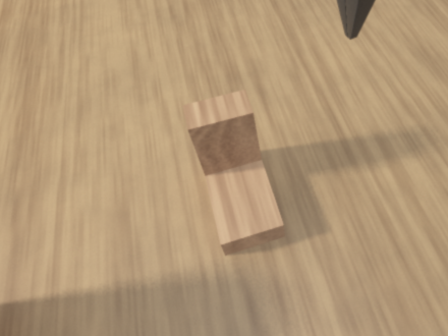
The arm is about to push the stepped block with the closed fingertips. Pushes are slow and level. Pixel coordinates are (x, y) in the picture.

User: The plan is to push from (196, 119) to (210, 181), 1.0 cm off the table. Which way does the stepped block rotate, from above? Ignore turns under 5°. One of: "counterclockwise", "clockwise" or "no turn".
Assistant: counterclockwise
